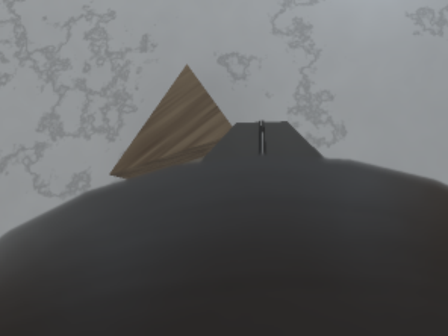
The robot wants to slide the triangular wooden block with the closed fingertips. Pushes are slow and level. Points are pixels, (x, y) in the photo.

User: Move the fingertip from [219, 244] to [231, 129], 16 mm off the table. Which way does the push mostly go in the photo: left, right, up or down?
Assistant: up

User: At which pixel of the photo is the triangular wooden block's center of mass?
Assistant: [185, 128]

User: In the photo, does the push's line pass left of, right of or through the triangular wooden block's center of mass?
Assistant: Right of it

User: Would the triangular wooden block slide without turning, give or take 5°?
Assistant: No
